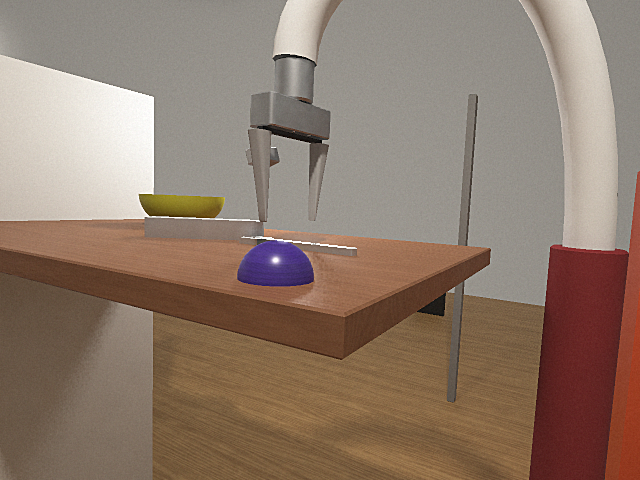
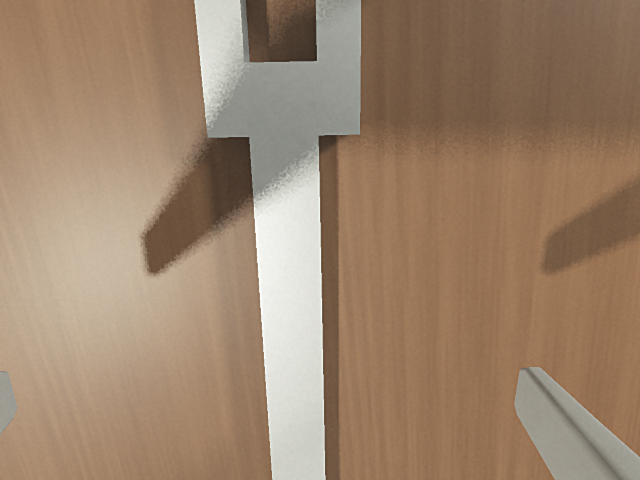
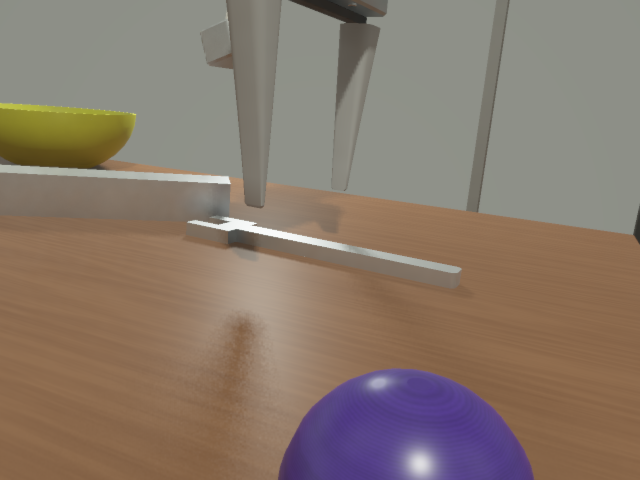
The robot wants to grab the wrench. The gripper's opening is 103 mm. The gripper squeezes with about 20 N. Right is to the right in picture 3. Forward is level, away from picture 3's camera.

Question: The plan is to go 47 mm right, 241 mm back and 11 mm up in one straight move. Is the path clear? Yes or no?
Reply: Yes
